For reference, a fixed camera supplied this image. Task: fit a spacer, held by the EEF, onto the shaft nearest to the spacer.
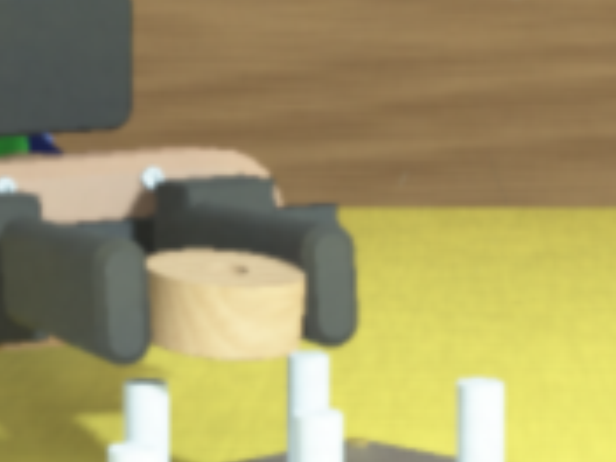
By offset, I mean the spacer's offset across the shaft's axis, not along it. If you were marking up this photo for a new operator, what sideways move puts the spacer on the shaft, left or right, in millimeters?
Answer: Left, 14 mm

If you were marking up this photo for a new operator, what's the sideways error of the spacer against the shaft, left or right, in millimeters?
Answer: Right, 14 mm

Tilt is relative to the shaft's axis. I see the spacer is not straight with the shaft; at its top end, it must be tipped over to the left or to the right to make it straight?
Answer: It must be tipped to the left.

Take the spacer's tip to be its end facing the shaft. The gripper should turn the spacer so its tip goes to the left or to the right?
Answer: So the tip goes to the right.

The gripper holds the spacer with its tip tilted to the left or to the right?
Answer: The tip is tilted to the left.

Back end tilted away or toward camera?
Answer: toward
